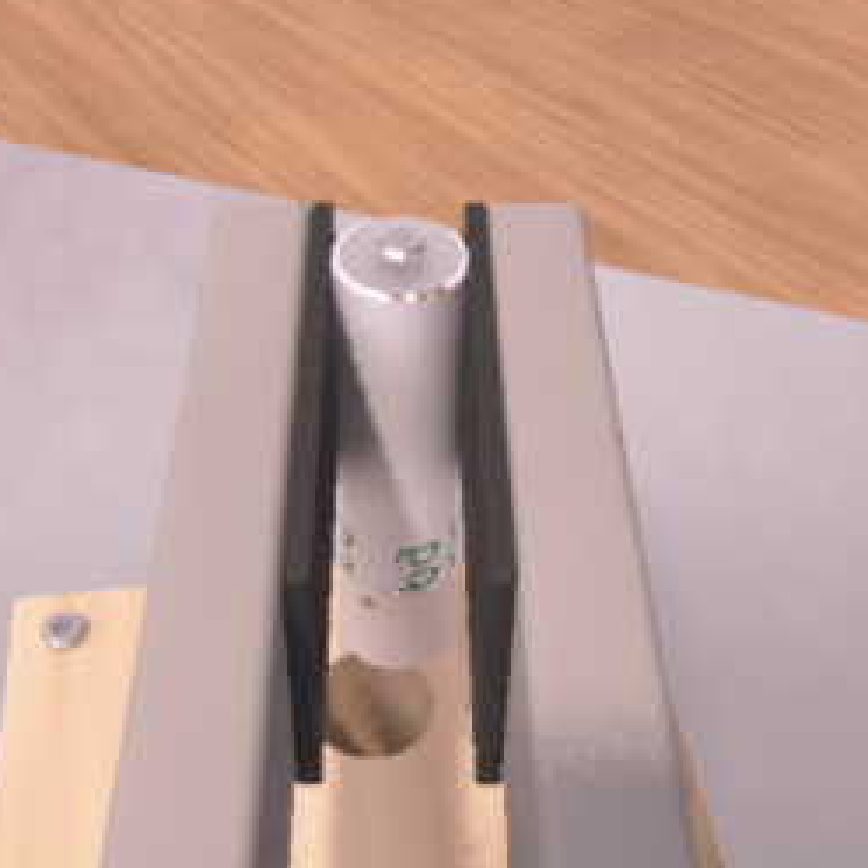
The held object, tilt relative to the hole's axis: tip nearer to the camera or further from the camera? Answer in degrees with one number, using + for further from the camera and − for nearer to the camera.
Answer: 0.1
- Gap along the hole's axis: 9.7 mm
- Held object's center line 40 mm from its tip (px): (399, 295)
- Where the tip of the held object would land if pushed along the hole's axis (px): (396, 687)
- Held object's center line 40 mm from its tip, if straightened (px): (397, 294)
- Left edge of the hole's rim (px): (308, 703)
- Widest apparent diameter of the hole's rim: 127 px
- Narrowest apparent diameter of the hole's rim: 107 px

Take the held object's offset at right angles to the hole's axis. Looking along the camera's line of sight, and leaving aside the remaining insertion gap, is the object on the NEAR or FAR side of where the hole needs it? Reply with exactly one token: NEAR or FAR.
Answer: FAR

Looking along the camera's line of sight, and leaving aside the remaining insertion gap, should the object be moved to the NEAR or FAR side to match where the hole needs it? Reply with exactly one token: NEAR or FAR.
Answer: NEAR

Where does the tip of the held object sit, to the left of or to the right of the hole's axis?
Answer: Right
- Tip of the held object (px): (396, 625)
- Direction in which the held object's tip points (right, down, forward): [-0.01, 0.78, 0.62]

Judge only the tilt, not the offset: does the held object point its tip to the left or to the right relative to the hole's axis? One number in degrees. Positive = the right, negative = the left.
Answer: -0.3
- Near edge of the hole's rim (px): (371, 758)
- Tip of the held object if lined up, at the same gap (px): (370, 640)
